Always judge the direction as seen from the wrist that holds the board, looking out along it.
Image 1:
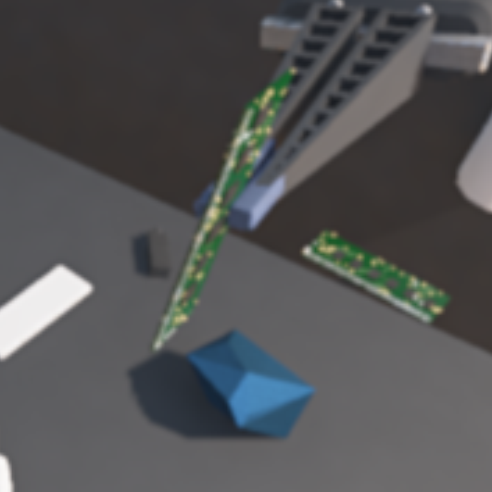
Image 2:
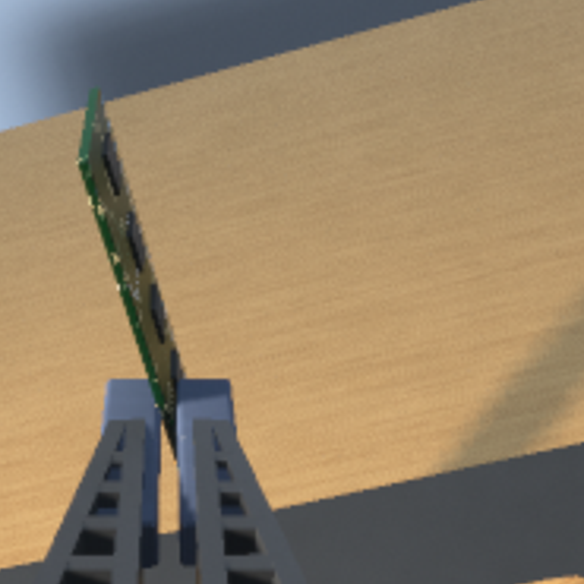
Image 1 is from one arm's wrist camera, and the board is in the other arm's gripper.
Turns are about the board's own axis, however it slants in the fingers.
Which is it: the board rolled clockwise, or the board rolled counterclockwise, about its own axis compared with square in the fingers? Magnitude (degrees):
counterclockwise, 14.4 degrees
